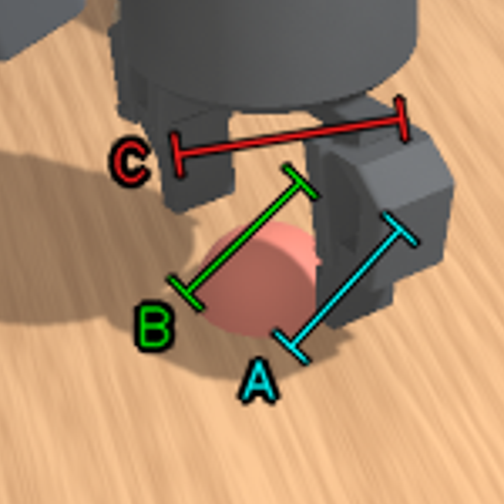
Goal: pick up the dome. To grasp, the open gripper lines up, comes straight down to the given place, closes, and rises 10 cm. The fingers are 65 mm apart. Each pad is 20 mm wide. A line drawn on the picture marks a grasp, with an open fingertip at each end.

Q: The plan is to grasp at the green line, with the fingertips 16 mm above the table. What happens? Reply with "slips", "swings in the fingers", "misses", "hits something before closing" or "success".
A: slips
